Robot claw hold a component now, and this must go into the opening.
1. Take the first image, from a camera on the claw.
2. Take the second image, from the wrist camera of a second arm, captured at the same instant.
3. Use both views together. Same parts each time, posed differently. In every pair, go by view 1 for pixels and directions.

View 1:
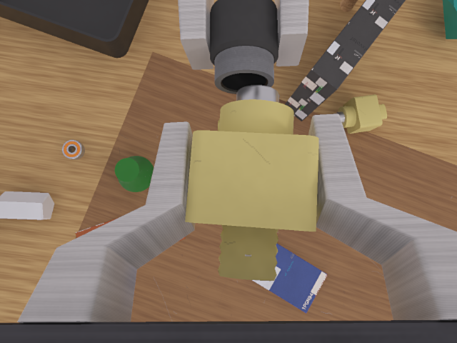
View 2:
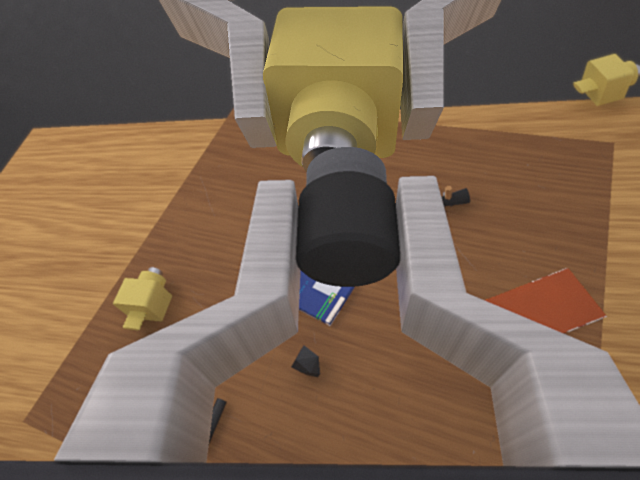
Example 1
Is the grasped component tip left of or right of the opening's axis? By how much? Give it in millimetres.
4.1 mm right
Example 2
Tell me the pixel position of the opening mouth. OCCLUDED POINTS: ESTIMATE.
(244, 83)
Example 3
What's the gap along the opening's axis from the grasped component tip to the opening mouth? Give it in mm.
3.4 mm

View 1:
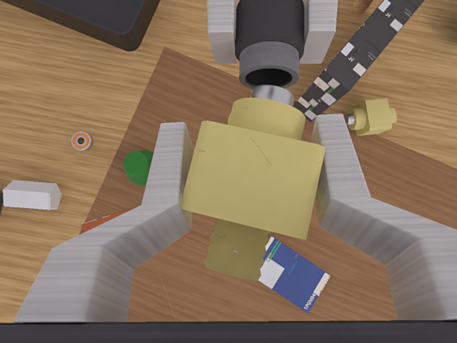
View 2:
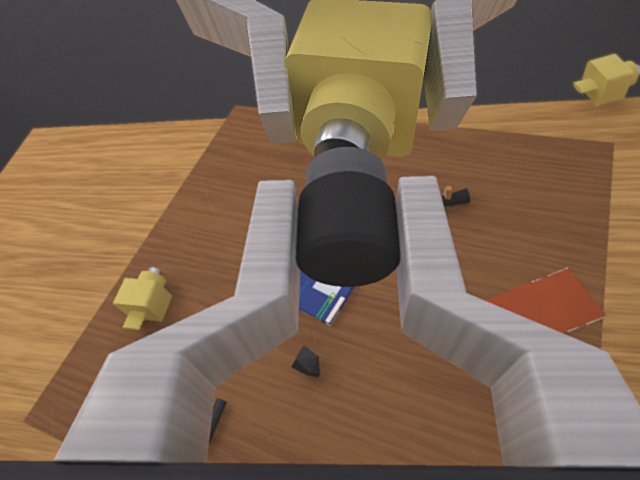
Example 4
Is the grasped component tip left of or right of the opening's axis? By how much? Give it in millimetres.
1.5 mm right
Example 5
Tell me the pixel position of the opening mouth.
(268, 79)
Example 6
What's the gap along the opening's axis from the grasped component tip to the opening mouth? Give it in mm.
5.0 mm

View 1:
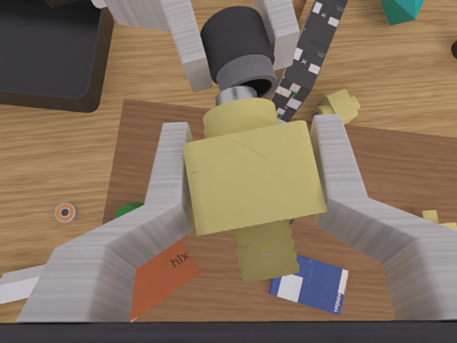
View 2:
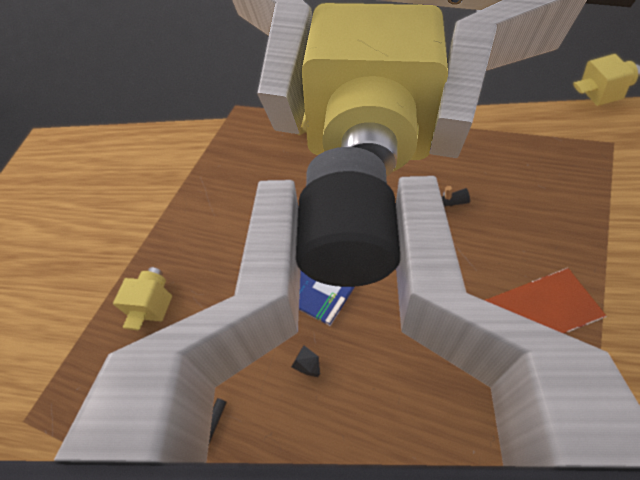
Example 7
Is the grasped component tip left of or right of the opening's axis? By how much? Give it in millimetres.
4.7 mm left
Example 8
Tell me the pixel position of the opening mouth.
(249, 91)
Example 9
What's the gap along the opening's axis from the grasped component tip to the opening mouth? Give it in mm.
1.2 mm

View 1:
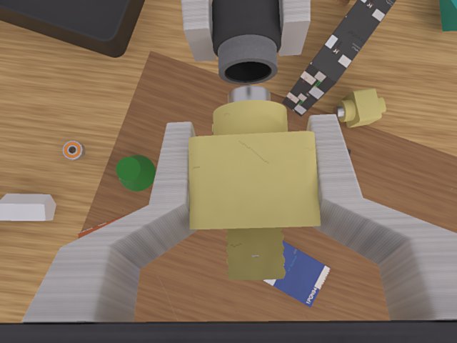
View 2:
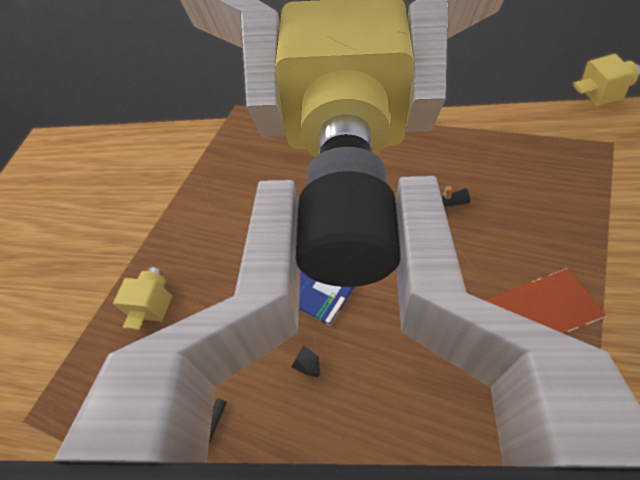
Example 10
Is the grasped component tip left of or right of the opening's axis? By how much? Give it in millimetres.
0.0 mm
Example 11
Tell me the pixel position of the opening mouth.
(247, 72)
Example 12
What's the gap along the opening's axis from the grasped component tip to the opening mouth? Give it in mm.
6.8 mm

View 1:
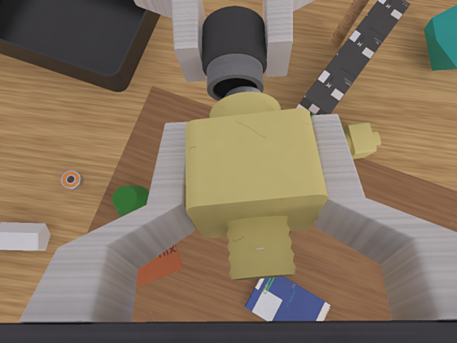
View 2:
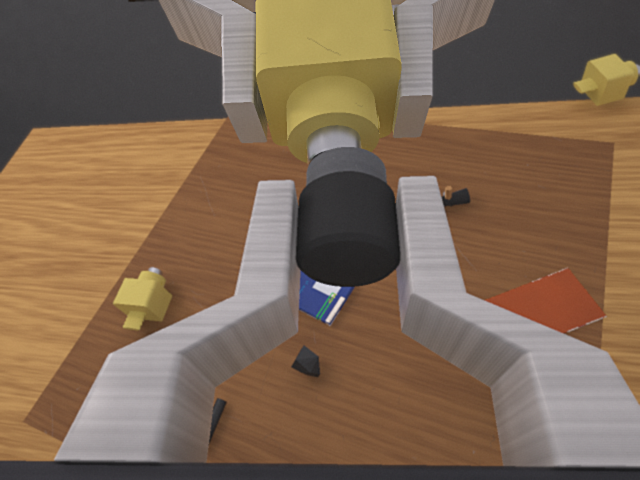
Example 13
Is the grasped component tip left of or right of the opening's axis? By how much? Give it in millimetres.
2.5 mm right
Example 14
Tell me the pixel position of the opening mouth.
(235, 90)
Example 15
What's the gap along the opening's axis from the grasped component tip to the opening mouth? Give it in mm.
3.5 mm

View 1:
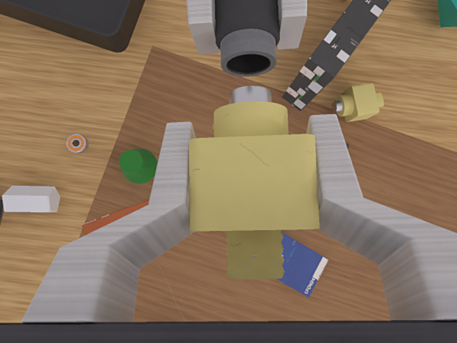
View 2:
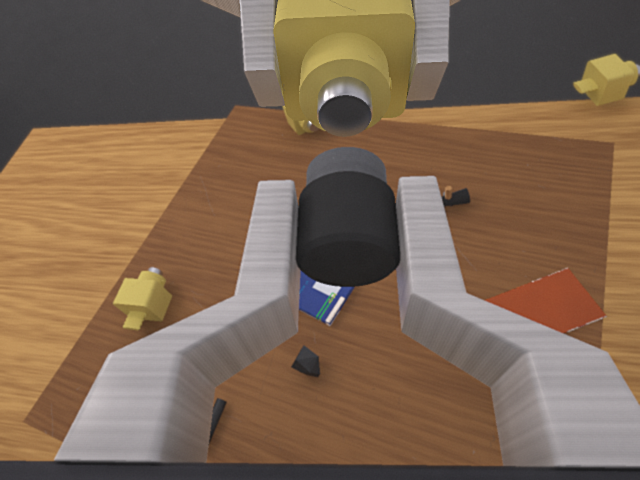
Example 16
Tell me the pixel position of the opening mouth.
(248, 64)
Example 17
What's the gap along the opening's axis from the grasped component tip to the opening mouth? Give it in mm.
12.2 mm
